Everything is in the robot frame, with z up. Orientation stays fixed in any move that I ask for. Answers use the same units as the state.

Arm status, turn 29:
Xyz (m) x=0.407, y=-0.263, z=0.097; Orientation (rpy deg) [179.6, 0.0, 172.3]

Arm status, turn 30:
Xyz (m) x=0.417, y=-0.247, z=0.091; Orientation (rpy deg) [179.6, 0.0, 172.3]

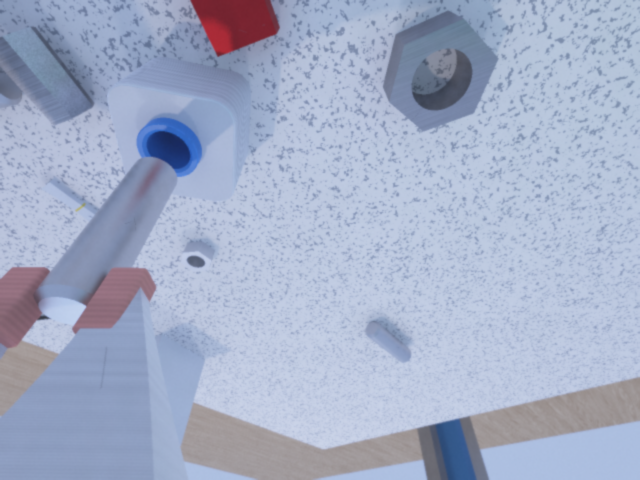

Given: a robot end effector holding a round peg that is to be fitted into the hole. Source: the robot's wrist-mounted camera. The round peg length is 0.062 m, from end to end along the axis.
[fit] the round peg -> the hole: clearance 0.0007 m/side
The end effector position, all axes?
x=0.417, y=-0.247, z=0.091
